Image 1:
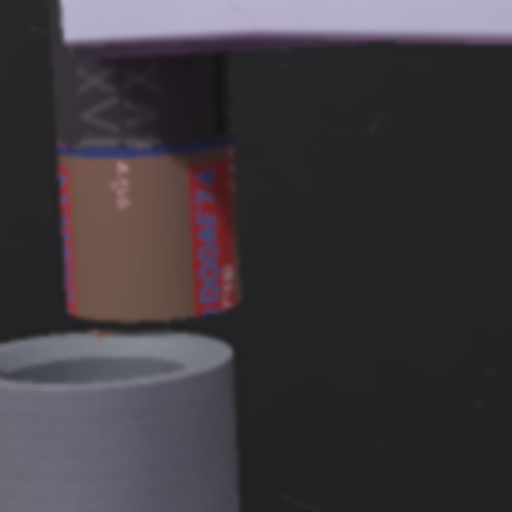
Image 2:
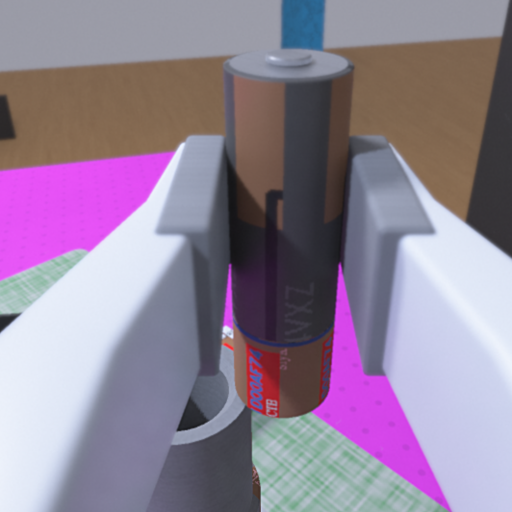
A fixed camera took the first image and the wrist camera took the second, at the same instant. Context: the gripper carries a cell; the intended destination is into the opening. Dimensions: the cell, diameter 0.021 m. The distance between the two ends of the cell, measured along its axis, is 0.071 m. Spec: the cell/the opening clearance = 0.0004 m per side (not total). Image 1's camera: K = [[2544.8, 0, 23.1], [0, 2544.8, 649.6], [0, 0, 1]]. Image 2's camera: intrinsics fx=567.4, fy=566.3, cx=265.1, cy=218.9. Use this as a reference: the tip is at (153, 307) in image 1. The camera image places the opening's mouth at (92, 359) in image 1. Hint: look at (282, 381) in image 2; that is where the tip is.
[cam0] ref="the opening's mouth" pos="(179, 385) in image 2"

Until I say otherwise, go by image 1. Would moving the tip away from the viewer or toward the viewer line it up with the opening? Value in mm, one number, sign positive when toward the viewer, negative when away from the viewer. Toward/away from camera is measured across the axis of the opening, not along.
+21.5
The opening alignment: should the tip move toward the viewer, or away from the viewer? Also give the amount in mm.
toward, 21.5 mm
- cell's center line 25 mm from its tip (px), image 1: (143, 97)
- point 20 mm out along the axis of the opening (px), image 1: (82, 182)
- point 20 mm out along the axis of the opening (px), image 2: (172, 314)
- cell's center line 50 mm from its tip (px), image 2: (286, 175)
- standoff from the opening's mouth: 1.5 mm
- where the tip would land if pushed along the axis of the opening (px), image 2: (282, 386)
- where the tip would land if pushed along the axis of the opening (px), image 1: (154, 319)
